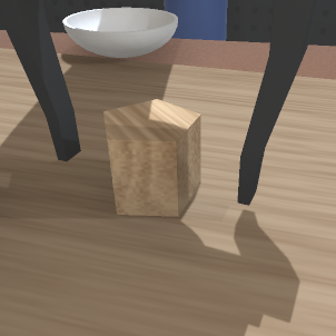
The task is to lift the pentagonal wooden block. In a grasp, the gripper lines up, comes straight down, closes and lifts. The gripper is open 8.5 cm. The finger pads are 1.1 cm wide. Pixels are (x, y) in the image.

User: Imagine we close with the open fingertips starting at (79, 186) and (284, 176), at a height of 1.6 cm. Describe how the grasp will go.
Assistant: It's held firmly, and lifts cleanly.
